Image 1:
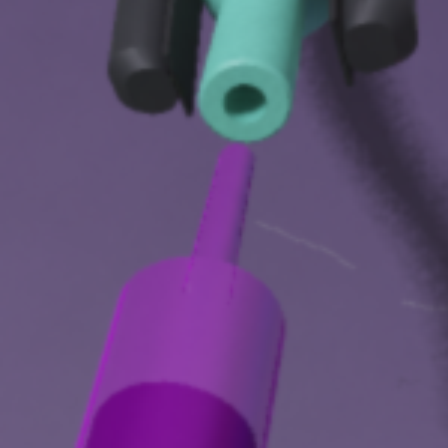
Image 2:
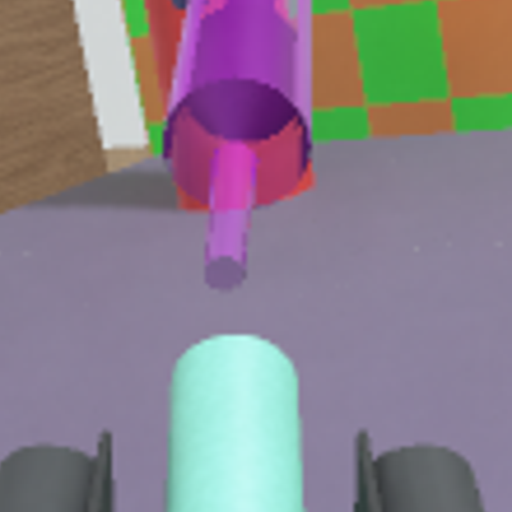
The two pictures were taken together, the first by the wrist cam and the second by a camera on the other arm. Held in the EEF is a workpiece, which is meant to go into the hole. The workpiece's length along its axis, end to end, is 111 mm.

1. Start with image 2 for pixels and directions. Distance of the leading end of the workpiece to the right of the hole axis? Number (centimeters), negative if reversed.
-0.1
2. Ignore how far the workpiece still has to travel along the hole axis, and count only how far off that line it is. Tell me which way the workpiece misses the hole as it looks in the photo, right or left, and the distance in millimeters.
Left, 1 millimeter
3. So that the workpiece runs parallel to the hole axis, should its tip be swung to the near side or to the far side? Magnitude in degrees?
far side, 4°
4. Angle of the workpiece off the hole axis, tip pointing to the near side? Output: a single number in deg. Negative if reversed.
+4
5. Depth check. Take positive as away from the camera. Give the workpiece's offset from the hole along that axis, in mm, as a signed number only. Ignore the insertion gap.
-1
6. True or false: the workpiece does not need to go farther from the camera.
False
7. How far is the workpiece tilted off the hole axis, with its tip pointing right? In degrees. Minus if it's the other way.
-3
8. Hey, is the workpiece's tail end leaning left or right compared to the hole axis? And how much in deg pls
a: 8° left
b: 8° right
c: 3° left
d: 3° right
d
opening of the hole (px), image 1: (244, 103)
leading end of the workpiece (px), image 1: (237, 158)
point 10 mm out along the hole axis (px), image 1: (233, 159)
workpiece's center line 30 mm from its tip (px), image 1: (182, 403)
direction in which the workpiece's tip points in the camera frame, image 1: [0.21, -0.70, 0.68]
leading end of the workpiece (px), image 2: (224, 273)
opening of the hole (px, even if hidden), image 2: (234, 381)
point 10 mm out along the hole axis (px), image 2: (234, 297)
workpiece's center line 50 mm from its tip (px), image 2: (249, 19)
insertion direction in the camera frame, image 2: [0.00, 0.60, -0.80]
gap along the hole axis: 1.2 cm
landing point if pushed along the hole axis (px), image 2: (223, 370)
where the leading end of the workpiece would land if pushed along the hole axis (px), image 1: (250, 92)
